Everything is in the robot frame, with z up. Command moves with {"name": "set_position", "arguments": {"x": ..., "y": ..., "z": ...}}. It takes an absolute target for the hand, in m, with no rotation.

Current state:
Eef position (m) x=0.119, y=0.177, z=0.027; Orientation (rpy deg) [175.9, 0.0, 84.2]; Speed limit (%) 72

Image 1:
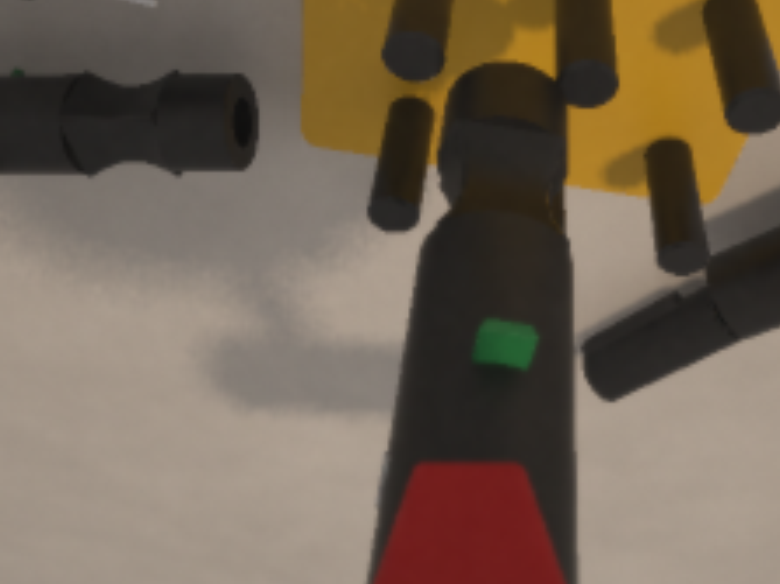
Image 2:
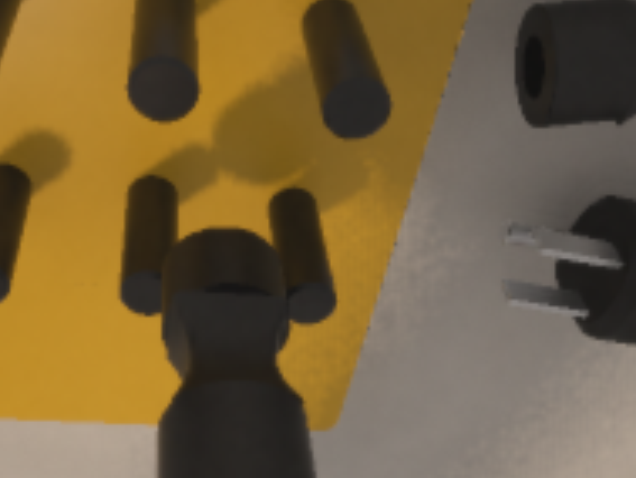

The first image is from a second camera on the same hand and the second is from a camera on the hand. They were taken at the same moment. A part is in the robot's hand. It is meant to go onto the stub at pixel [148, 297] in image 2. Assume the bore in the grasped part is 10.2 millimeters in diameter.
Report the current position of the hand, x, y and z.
x=0.119, y=0.177, z=0.027

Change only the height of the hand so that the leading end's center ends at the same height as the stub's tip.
{"name": "set_position", "arguments": {"x": 0.119, "y": 0.177, "z": 0.027}}
